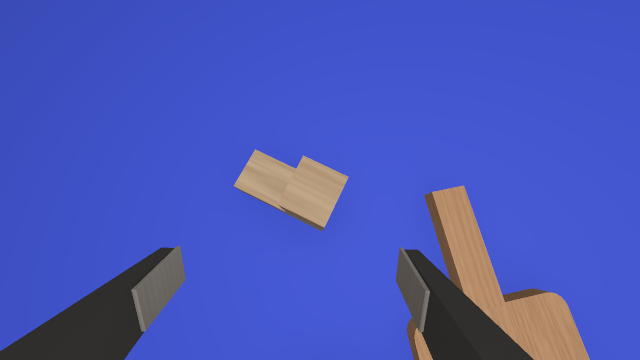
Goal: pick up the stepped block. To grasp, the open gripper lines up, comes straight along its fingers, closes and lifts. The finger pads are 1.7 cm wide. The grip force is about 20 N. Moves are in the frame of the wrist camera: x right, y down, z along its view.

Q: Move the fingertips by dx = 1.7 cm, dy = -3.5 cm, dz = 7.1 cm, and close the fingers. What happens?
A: It's held firmly, and lifts cleanly.
